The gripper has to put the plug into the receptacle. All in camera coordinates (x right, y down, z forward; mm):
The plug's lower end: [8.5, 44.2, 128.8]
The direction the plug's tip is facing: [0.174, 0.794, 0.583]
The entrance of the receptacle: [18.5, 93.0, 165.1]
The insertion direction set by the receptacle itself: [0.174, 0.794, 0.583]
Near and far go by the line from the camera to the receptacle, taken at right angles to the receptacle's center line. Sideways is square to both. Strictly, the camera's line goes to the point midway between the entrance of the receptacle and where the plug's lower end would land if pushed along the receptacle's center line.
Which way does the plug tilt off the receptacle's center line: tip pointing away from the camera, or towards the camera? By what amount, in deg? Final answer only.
0 degrees

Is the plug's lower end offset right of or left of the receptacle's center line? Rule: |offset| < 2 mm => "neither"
neither

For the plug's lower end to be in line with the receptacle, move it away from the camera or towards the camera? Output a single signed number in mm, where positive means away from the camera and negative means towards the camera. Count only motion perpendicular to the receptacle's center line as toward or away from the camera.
0.4

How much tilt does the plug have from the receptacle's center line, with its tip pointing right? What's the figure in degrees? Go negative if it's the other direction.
0
